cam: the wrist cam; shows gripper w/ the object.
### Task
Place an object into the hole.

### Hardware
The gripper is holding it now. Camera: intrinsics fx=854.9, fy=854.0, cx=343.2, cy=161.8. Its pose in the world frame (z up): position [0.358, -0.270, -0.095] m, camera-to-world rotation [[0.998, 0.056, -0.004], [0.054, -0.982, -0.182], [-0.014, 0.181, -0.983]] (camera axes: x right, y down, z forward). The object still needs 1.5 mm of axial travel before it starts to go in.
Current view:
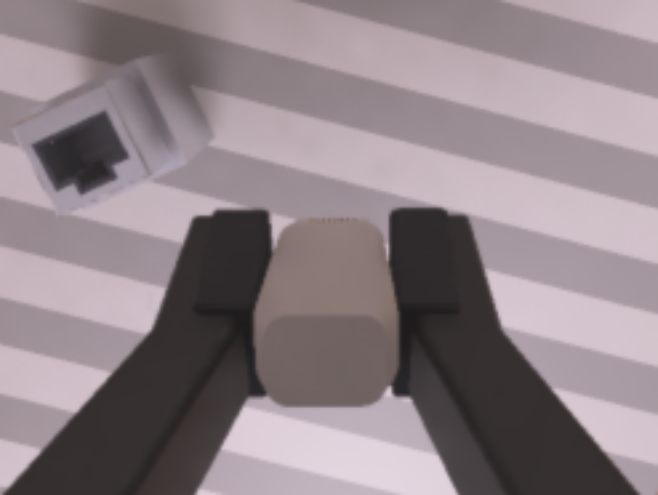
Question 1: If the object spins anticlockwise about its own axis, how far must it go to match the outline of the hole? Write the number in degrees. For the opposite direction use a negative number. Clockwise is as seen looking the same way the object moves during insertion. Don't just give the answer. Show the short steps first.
Across its tip, its midline runs from [297, 237] to [368, 236]
Matched to the hole, that would run from [300, 251] to [365, 222]
So it's rolled about 24° clockwise
So: 24
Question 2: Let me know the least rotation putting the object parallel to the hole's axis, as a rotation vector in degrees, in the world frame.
[2, -1, 0]
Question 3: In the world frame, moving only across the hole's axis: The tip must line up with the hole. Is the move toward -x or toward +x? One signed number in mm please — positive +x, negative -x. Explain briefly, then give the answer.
Move to the right ≈ -41.2 mm, along [1.00, 0.05, 0.00]
Move toward the bottom of the picture ≈ -14.0 mm, along [0.05, -1.00, 0.00]
x: -41.2 × 1.0 + -14.0 × 0.05 = -41.9 mm
So: -41.9
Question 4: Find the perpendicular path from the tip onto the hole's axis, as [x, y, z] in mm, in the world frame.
[-41.9, 11.7, 0.0]
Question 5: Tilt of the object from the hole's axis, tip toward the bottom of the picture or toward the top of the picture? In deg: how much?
down, 2 deg
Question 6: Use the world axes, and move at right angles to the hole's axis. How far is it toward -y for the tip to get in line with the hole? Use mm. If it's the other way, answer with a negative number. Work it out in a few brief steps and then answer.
Move to the right ≈ -41.2 mm, along [1.00, 0.05, 0.00]
Move toward the bottom of the picture ≈ -14.0 mm, along [0.05, -1.00, 0.00]
y: -41.2 × 0.05 + -14.0 × -1.0 = 11.9 mm
So: -11.9
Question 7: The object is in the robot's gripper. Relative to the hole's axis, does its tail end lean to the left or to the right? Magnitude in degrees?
right, 1 deg
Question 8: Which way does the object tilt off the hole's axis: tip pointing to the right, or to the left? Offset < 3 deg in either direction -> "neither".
neither
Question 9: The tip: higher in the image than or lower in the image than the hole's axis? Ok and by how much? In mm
lower, 14.0 mm
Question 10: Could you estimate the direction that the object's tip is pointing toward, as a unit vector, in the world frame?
[-0.01, -0.03, -1.00]
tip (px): [332, 237]
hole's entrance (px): [80, 151]
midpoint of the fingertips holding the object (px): [331, 255]
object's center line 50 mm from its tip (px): [326, 347]
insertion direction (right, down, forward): [0.01, -0.18, 0.98]
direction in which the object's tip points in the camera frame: [0.00, -0.15, 0.99]
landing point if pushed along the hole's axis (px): [333, 234]
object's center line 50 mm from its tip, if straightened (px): [320, 362]
